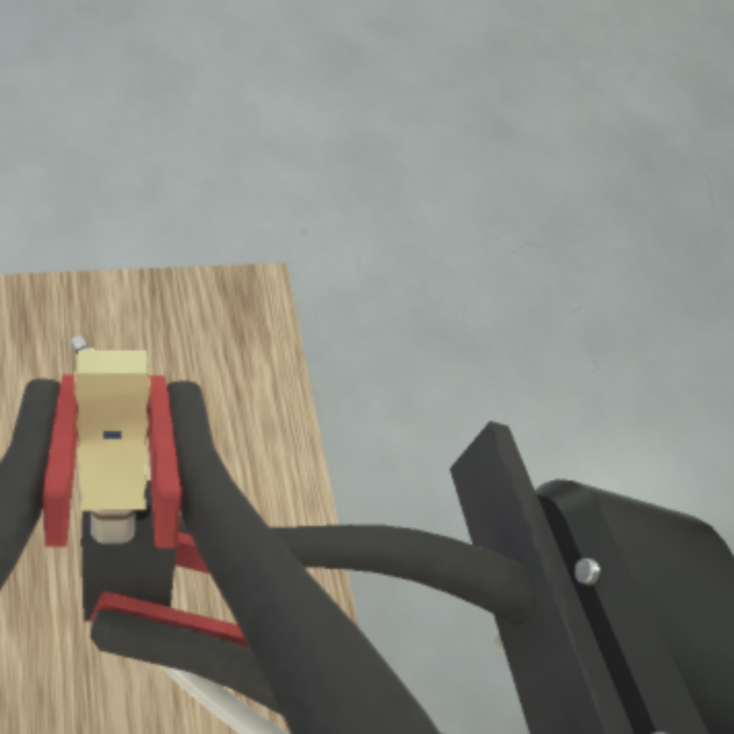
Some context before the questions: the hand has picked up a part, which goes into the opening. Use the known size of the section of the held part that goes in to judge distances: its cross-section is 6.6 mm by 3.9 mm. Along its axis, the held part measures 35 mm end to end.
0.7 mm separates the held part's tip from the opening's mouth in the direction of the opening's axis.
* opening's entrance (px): (129, 509)
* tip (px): (113, 533)
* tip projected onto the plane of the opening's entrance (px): (113, 535)
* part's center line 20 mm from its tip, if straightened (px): (114, 445)

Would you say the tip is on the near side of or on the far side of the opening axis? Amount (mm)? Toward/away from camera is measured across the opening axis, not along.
5 mm to the near side
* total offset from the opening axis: 6 mm
